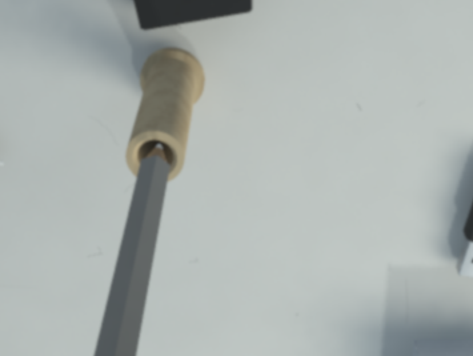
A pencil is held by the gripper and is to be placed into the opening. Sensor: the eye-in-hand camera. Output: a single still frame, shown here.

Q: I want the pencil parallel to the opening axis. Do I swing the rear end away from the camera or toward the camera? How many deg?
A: 1° toward
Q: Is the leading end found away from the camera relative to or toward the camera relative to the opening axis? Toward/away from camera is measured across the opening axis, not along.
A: toward
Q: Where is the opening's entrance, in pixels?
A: (155, 157)
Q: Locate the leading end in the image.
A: (159, 145)
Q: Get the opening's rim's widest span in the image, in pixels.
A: 37
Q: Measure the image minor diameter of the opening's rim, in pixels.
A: 33
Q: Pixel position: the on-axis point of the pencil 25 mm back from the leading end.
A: (147, 202)
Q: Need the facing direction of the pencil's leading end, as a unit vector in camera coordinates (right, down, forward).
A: [-0.02, -0.50, 0.86]
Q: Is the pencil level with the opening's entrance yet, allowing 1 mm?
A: yes
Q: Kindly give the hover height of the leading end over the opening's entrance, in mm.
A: 0
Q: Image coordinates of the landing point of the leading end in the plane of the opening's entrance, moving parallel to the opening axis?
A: (159, 145)
